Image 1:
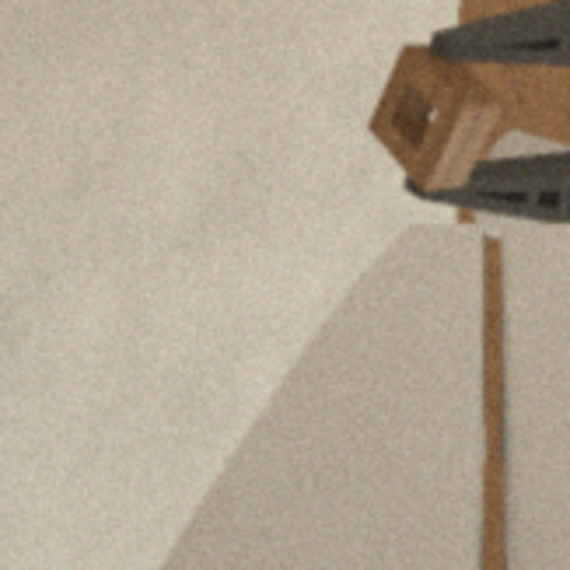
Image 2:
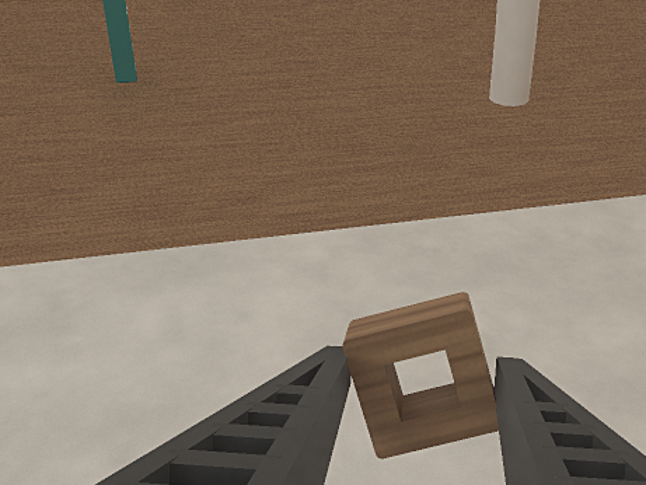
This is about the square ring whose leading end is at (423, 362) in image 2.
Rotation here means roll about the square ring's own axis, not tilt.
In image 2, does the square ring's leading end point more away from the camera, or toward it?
away
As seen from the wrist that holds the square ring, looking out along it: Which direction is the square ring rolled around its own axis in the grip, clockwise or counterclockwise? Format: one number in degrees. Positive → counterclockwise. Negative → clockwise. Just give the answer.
19
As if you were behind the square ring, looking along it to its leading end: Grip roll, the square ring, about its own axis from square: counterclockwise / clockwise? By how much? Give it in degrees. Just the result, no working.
counterclockwise, 19 degrees
